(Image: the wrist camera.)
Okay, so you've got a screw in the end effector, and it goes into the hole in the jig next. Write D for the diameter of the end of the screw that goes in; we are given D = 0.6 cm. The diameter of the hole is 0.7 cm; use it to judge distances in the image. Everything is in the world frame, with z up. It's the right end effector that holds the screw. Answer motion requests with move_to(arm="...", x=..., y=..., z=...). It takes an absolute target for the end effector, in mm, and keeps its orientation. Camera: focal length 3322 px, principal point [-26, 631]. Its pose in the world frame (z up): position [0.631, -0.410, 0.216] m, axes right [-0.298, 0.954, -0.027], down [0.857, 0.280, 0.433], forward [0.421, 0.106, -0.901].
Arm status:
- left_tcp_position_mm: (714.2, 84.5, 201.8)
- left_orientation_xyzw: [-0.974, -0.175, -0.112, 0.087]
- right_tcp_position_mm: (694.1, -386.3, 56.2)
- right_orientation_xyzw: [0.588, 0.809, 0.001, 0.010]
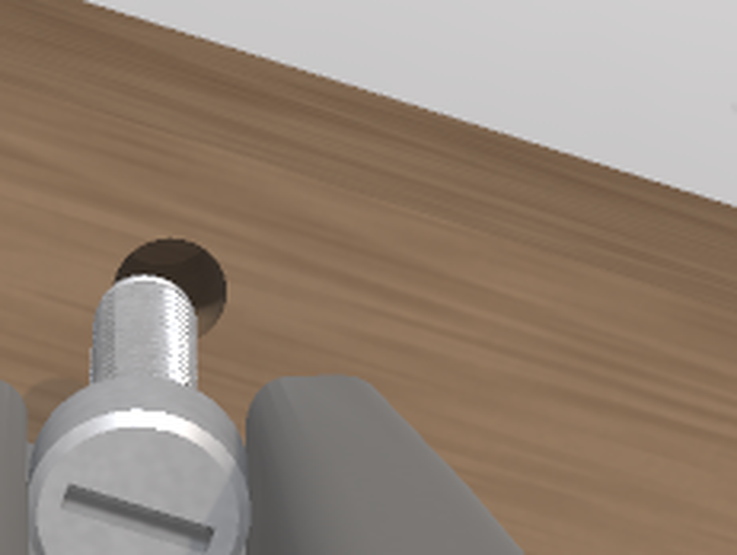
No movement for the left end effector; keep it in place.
move_to(arm="left", x=714.2, y=84.5, z=201.8)
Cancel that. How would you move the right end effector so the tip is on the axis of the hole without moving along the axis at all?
move_to(arm="right", x=695.8, y=-383.9, z=56.2)
